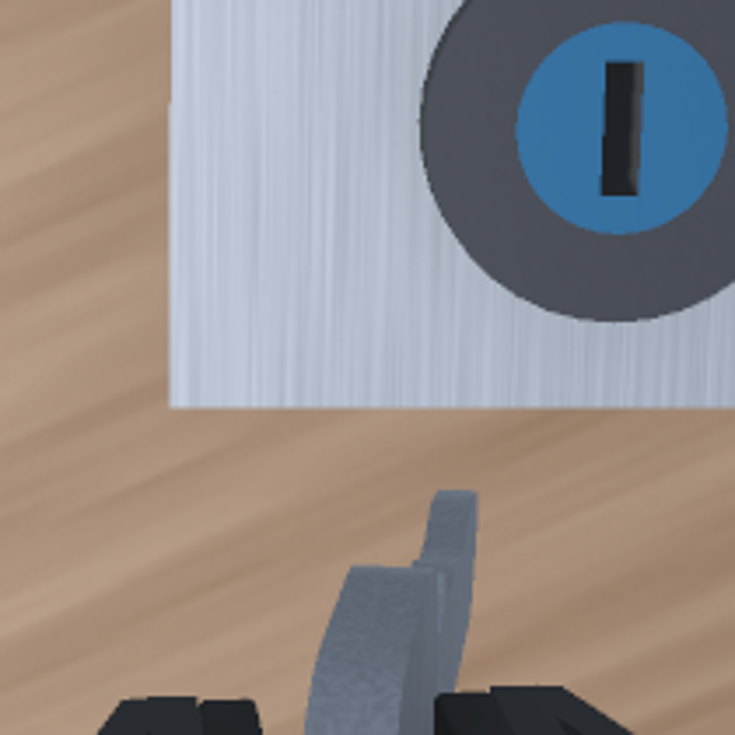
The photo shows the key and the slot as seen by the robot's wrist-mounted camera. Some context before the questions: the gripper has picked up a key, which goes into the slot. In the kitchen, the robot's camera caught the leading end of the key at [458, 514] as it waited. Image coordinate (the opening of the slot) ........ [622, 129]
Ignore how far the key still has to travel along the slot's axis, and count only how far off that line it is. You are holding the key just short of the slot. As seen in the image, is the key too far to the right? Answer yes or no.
No

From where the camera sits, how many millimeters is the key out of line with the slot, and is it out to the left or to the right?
16.3 mm, to the left
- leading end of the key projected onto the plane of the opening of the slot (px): [386, 327]

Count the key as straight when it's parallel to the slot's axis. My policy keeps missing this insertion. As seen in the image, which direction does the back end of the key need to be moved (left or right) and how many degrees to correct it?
Right, 11.2 degrees

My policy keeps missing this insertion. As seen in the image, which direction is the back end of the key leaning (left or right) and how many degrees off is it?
Left, 11.2 degrees
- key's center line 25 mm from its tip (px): [411, 696]
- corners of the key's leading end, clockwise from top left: [440, 489], [478, 491], [476, 539], [438, 537]

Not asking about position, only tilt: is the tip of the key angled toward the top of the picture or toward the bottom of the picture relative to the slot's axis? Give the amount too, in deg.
down, 0.2°
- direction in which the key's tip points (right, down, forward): [0.11, -0.20, 0.97]
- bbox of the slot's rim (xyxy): [600, 60, 644, 196]

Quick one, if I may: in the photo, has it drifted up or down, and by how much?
Down, 13.7 mm

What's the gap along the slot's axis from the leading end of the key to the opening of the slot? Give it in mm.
Can't tell exactly when looking along the axis: probably 36 to 53 mm. A look from the side would settle it.
